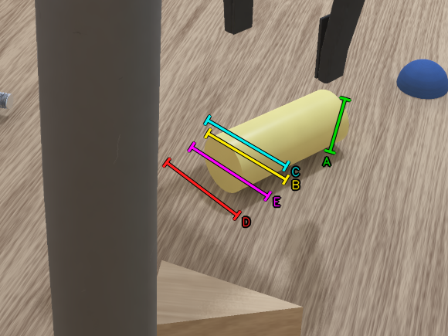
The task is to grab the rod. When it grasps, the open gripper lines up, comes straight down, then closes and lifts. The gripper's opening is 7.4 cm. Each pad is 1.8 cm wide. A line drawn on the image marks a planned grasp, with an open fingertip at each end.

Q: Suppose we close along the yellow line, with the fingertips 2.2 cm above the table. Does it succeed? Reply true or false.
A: true
